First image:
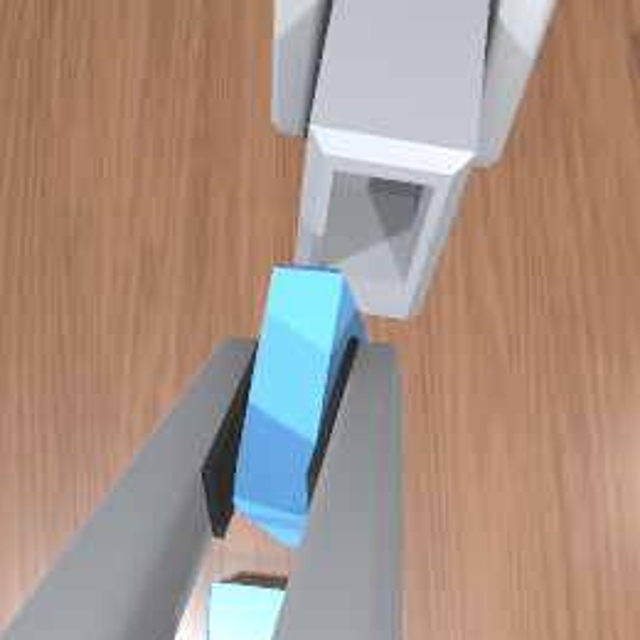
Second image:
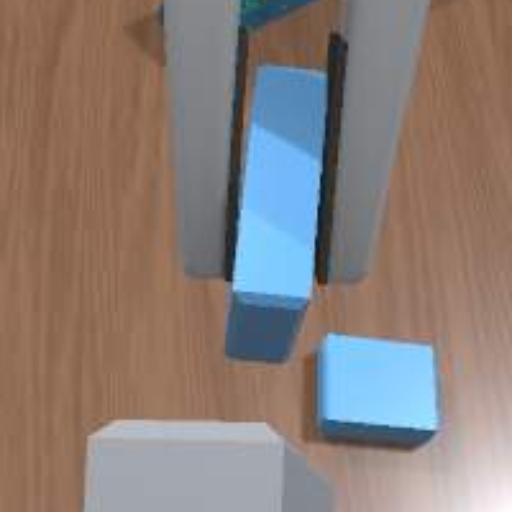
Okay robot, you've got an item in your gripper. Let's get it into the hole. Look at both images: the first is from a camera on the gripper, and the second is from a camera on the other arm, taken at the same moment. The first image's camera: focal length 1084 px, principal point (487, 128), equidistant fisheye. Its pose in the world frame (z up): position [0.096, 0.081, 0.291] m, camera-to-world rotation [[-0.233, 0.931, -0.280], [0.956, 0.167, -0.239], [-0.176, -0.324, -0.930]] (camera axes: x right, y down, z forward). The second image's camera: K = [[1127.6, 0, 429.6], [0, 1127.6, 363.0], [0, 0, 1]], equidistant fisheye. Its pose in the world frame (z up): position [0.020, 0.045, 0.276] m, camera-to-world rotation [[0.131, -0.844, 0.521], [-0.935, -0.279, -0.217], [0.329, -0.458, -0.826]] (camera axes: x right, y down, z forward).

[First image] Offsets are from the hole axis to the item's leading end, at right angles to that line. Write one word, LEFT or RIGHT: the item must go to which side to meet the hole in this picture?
RIGHT
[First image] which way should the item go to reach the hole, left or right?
right
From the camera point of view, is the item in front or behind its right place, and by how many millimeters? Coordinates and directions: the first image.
In front, 3 mm
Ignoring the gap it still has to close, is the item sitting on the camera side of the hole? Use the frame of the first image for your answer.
Yes
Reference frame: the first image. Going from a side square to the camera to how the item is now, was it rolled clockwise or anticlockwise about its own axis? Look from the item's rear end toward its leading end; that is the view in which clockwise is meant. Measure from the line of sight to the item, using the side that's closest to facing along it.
Anticlockwise
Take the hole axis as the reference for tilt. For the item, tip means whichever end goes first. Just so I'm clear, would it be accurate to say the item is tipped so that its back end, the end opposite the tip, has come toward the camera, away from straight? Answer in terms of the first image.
No
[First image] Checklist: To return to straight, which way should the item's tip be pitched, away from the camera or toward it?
The tip should be pitched 4° away from the camera.
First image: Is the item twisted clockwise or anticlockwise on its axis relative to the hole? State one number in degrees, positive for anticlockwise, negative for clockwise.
14
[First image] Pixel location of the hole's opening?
(372, 232)
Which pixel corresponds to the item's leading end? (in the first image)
(327, 300)
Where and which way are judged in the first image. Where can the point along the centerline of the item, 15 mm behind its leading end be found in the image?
(307, 422)
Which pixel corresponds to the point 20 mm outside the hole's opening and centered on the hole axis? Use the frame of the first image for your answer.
(352, 380)
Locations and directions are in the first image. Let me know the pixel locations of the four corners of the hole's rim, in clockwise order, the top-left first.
(333, 170), (435, 186), (404, 284), (318, 270)
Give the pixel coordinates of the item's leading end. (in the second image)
(262, 336)
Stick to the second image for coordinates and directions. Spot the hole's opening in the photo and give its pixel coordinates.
(224, 444)
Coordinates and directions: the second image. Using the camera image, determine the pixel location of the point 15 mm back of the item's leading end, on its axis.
(274, 210)
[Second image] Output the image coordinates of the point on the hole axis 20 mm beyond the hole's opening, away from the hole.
(233, 270)
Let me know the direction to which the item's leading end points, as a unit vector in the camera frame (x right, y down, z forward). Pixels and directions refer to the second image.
[-0.04, 0.96, -0.29]
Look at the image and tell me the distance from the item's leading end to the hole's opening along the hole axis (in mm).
12
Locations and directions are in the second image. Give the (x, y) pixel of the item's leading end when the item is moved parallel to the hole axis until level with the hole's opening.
(257, 442)
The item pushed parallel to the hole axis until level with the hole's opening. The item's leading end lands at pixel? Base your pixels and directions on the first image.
(340, 216)
